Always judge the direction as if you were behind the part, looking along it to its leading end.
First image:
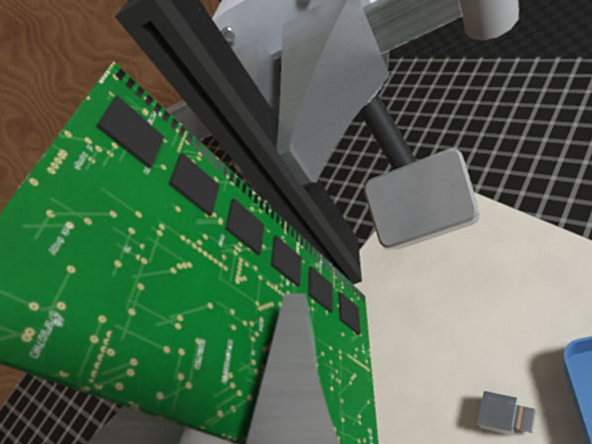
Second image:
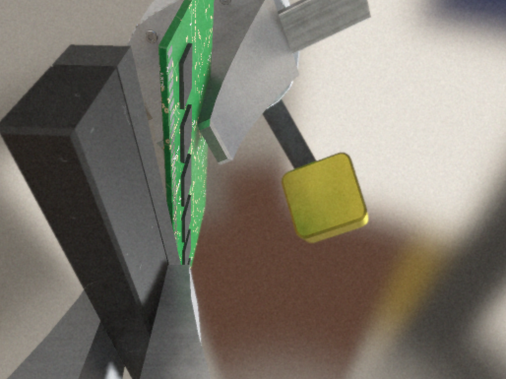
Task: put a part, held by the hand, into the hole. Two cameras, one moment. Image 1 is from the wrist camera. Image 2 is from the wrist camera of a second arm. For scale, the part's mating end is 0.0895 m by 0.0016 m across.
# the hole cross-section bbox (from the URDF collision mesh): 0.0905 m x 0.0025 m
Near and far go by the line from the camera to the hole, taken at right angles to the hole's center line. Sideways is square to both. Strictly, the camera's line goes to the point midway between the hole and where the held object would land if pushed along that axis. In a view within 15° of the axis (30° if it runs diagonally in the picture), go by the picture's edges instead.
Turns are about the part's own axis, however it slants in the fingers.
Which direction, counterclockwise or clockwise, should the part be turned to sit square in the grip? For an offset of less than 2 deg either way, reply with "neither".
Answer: clockwise
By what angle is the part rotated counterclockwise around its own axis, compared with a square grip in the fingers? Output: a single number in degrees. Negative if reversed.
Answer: +31
